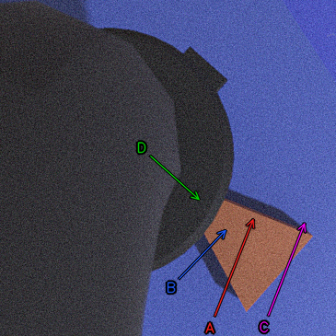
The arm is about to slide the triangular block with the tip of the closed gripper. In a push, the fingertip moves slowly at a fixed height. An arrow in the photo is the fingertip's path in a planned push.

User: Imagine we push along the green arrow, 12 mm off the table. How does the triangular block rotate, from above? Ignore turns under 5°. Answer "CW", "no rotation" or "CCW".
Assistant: no rotation
